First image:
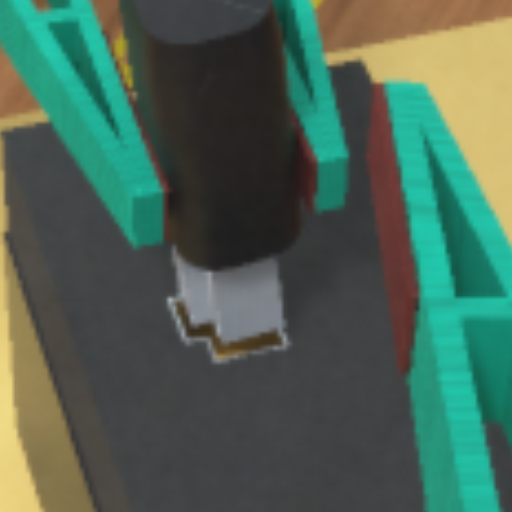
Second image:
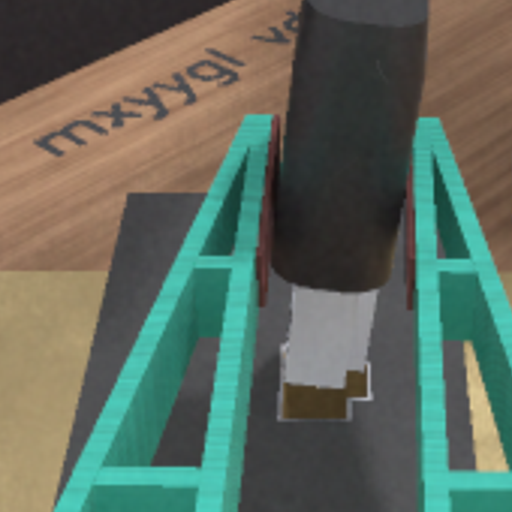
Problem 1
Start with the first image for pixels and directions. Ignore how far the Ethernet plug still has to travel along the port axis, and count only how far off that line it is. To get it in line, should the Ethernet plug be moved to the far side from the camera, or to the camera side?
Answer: To the far side from the camera, 0.9 mm.
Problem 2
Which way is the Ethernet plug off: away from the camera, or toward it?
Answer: toward
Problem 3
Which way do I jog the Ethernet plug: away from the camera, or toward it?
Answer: away
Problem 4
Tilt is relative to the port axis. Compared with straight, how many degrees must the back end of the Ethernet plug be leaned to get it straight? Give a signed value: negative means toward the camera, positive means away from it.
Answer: +2.7°
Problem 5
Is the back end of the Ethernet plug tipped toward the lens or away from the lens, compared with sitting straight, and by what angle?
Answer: Toward the lens, 2.7°
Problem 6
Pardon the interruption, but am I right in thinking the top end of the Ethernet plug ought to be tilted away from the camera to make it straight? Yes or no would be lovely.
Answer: Yes
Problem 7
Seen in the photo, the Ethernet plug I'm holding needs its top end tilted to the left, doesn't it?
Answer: No
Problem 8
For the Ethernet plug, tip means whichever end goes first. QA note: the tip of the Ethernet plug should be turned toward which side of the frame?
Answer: Left
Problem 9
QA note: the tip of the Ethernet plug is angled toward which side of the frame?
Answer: Right
